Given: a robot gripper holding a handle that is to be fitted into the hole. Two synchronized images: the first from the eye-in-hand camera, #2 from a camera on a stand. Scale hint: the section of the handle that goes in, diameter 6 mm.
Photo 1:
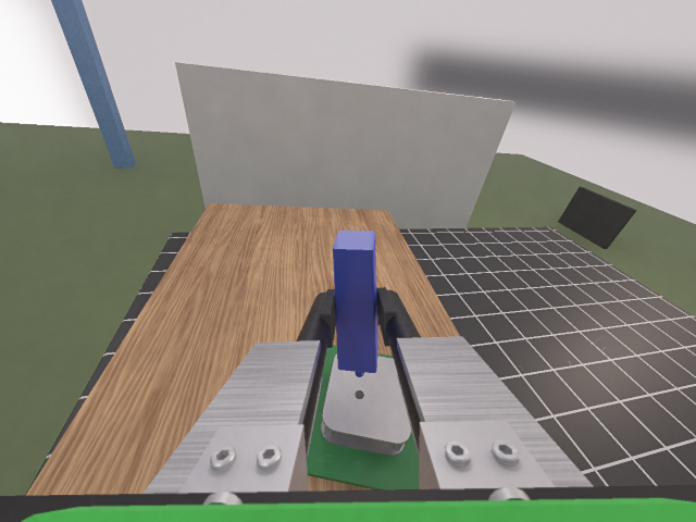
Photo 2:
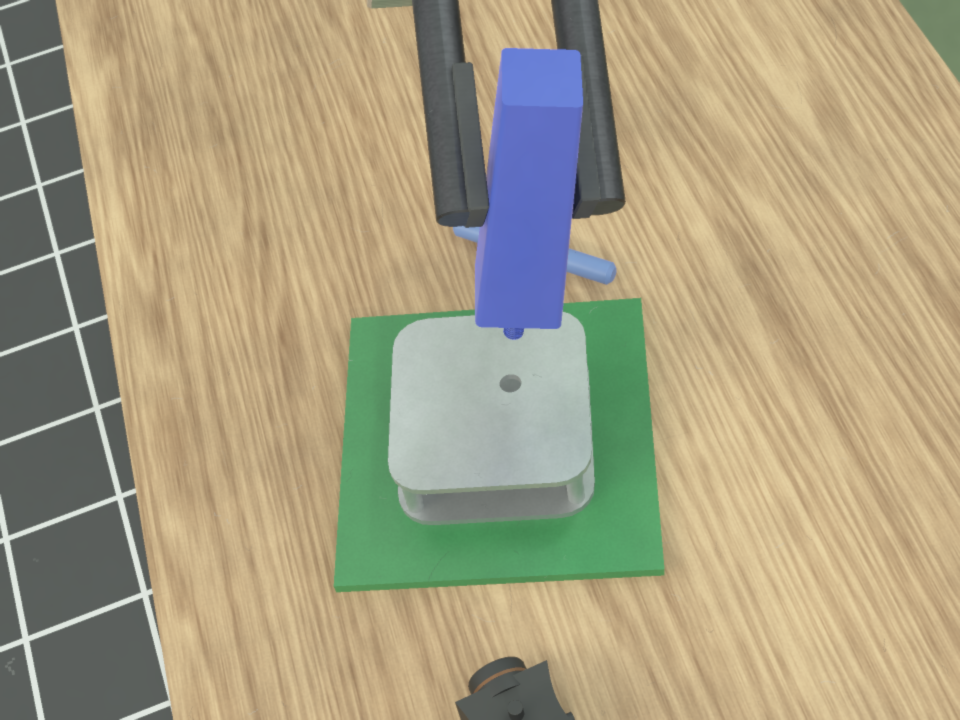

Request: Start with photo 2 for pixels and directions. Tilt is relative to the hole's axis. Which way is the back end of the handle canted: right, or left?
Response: It's canted right.

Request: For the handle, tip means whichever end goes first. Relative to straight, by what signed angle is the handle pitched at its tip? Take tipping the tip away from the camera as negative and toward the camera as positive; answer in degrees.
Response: -3°

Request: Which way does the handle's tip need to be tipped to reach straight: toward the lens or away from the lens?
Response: Toward the lens, by 3°.

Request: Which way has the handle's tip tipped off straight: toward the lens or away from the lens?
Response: Away from the lens, by 3°.

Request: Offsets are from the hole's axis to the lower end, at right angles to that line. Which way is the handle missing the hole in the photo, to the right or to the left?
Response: It's missing it to the right.

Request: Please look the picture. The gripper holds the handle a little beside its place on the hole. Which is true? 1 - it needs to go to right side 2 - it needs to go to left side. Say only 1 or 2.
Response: 2
